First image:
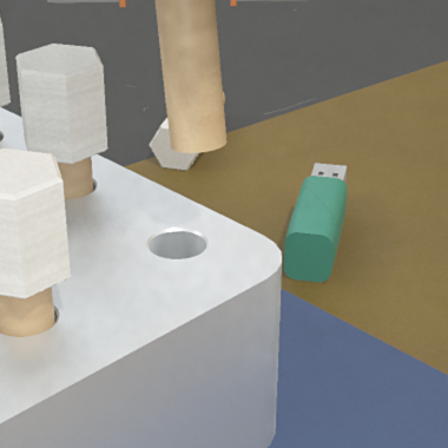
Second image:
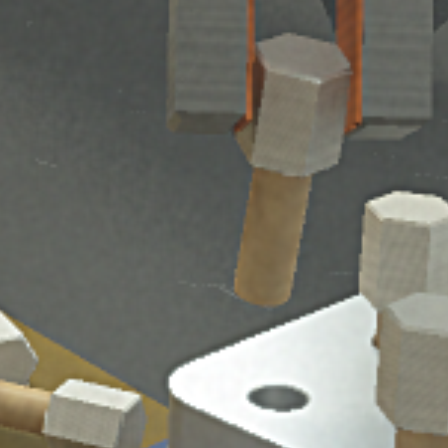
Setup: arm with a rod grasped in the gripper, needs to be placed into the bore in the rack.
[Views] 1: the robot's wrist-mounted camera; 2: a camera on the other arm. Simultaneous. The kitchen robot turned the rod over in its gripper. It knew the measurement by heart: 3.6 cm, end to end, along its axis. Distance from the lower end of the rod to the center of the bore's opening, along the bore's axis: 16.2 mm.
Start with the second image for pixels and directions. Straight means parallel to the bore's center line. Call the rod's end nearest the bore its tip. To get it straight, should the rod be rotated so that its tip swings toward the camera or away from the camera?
Toward the camera
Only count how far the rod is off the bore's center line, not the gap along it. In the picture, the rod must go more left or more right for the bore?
More right
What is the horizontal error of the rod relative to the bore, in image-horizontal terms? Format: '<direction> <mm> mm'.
left 3.2 mm
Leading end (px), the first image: (198, 144)
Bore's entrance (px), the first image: (177, 243)
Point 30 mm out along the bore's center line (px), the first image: (173, 50)
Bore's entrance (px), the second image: (278, 397)
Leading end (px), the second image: (261, 290)
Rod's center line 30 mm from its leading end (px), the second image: (296, 97)
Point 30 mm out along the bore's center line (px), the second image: (291, 198)
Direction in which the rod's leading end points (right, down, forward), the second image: [-0.16, 0.86, 0.48]
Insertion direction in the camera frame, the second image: [-0.06, 0.93, 0.36]
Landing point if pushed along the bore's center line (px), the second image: (255, 396)
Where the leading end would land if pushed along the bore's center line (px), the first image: (199, 243)
